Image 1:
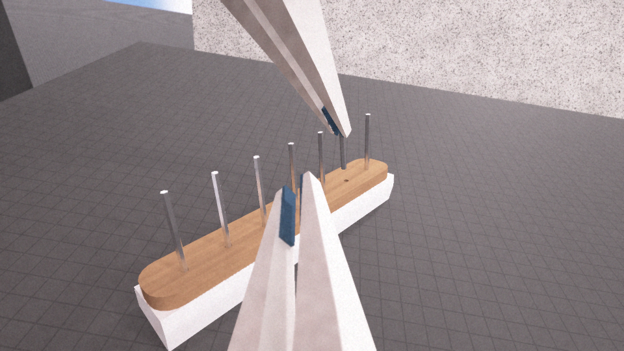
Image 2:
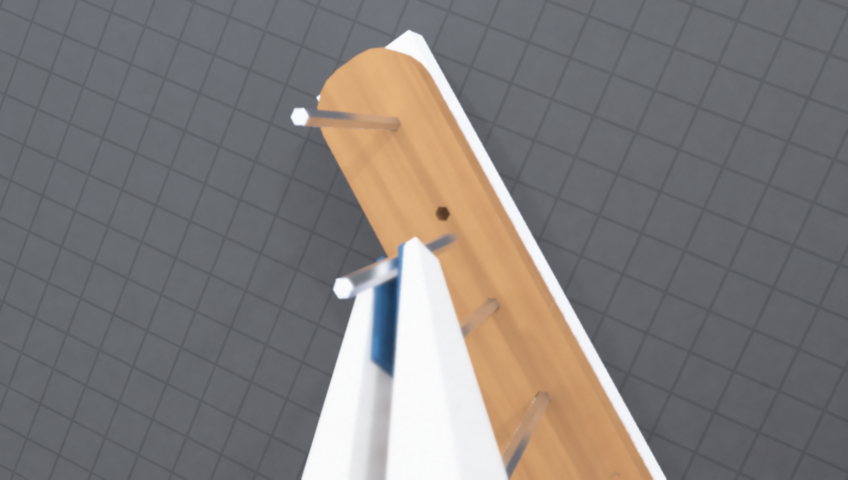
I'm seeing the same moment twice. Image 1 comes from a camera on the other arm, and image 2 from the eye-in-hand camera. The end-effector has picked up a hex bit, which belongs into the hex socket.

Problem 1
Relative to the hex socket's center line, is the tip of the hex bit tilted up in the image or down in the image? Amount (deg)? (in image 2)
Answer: up, 0.9 degrees
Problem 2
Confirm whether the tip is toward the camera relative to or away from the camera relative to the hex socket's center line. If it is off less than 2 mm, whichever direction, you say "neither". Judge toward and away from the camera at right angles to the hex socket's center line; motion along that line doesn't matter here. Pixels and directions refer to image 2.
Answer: toward
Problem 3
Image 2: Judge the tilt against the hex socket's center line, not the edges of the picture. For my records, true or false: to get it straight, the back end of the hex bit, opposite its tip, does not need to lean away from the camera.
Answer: True
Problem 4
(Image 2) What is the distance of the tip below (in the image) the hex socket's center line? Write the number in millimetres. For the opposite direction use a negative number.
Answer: 5.6
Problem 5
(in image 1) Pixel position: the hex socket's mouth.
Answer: (346, 180)
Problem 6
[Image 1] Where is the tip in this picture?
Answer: (343, 168)
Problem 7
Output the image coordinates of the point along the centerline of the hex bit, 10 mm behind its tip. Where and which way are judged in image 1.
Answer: (343, 153)
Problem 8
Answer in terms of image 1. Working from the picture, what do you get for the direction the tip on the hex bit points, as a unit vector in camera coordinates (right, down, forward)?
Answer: [0.09, 0.91, 0.40]
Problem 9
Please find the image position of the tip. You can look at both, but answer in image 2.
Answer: (451, 239)
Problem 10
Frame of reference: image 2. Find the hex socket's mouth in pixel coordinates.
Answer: (442, 213)
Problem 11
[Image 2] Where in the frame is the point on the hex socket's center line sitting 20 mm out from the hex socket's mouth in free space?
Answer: (406, 224)
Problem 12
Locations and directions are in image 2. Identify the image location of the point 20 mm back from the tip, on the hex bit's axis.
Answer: (409, 258)
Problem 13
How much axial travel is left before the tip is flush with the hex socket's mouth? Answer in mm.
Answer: 11.4 mm
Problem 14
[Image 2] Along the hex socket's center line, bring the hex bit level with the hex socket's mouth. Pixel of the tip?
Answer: (468, 232)
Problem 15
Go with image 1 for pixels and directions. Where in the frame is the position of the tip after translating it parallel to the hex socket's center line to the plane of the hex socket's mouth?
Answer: (343, 185)
